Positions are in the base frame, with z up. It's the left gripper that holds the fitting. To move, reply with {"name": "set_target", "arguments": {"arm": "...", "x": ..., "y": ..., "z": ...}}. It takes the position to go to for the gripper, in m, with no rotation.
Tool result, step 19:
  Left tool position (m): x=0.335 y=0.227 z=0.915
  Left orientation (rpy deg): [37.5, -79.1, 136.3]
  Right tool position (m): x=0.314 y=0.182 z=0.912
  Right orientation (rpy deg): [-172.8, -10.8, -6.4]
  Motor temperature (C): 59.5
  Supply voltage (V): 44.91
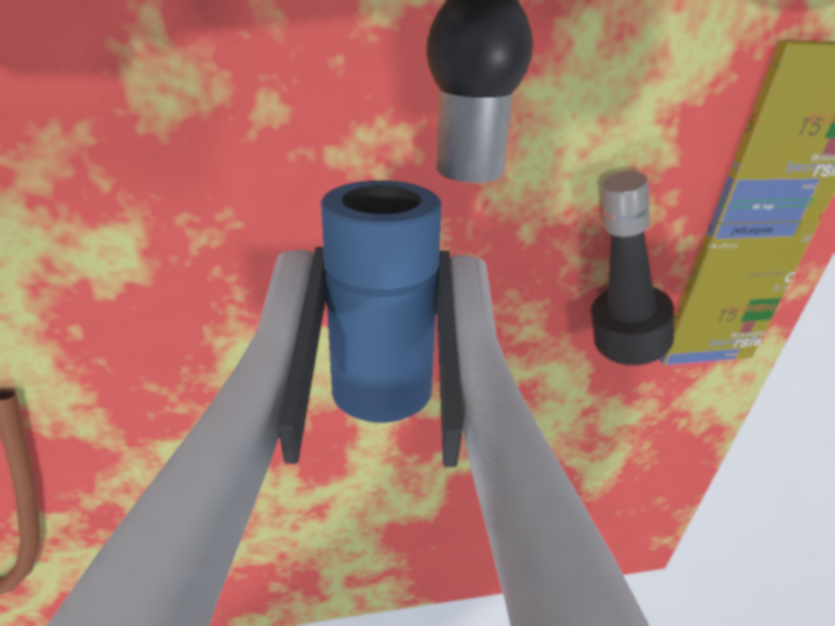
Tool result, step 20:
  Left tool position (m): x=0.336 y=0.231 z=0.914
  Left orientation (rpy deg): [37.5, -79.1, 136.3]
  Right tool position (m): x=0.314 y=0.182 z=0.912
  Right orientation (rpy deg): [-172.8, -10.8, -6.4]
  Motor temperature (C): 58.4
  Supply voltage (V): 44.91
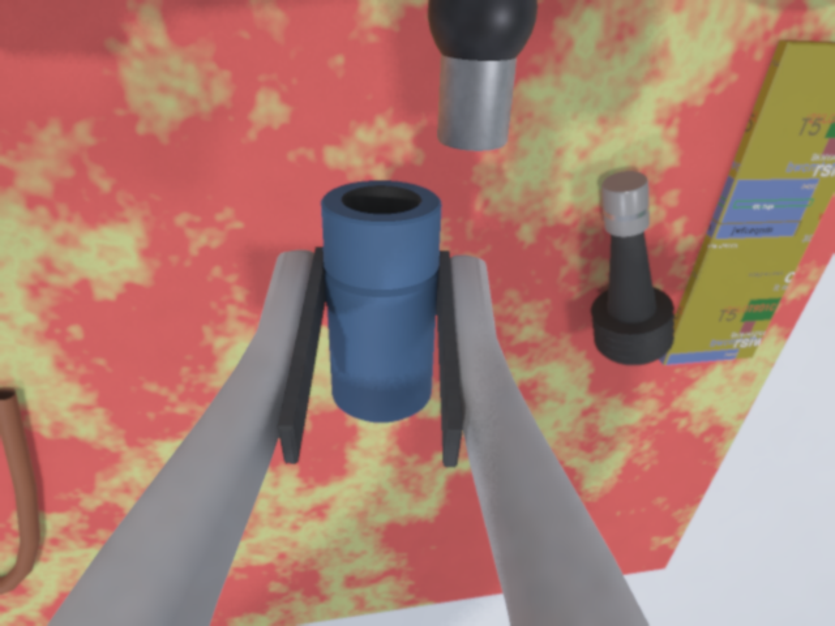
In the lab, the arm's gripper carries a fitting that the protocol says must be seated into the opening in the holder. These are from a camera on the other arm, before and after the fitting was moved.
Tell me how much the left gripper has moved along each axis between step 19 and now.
x=0.001 y=0.004 z=-0.001
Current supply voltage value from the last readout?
44.91 V
